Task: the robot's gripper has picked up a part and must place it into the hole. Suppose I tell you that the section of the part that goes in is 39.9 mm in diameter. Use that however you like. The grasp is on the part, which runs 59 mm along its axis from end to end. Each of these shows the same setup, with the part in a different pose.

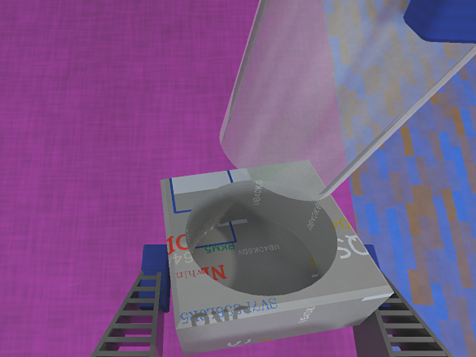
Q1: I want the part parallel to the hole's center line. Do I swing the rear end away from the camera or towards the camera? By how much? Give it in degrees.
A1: 7 degrees towards
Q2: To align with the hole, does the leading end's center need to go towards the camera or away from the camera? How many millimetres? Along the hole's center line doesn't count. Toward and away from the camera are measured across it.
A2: 13 mm towards
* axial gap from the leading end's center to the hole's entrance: 21 mm

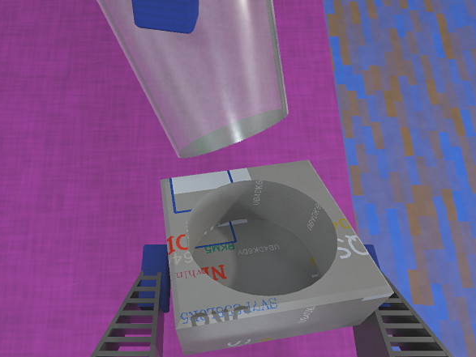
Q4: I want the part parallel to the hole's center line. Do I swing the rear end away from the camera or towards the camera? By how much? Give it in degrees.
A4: 21 degrees towards
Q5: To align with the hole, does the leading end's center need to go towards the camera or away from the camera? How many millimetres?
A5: 24 mm towards
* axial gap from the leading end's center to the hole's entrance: 21 mm

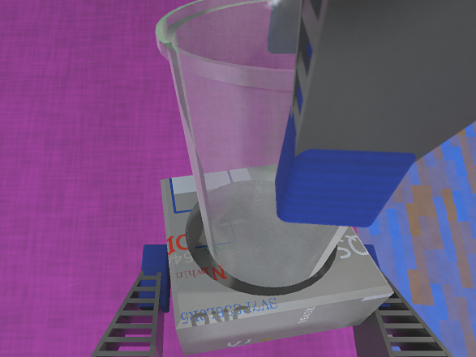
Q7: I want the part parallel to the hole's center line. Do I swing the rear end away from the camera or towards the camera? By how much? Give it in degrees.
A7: 1 degree towards
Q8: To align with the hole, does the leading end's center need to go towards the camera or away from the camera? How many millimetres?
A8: 4 mm away
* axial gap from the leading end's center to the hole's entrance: 2 mm

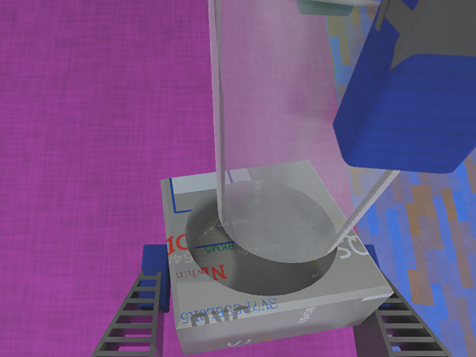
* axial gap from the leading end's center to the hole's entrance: 10 mm

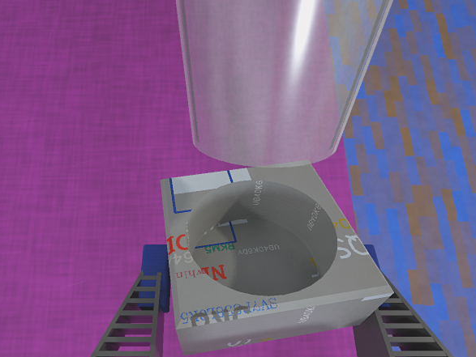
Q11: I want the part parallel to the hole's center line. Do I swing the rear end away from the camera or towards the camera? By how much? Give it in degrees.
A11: 13 degrees towards
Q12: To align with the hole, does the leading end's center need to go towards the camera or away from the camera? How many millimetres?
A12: 8 mm towards
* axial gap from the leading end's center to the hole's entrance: 30 mm

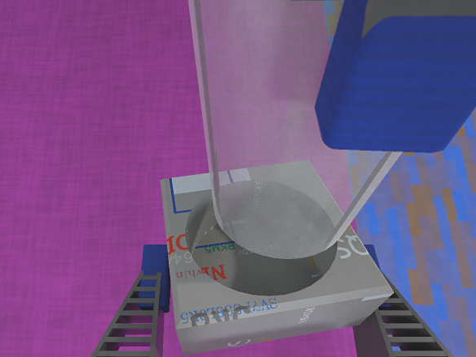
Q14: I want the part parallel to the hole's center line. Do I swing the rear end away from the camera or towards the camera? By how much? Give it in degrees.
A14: 0 degrees
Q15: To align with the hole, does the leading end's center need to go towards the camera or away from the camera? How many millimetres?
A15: 1 mm away
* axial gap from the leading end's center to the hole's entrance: 13 mm

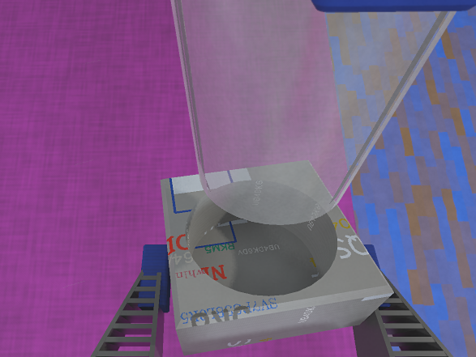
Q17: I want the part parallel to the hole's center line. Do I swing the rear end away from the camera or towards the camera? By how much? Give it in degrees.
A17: 0 degrees
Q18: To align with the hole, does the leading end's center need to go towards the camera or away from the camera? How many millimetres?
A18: 0 mm
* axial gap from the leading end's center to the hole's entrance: 25 mm

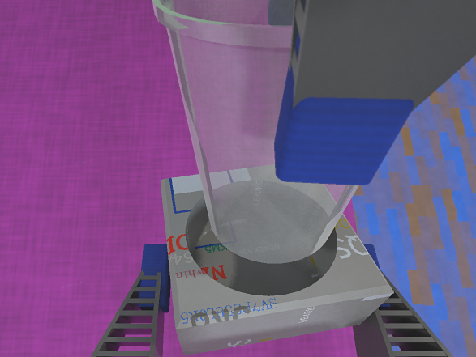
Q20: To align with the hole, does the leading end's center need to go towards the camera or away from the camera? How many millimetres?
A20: 2 mm towards
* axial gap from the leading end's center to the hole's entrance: 6 mm
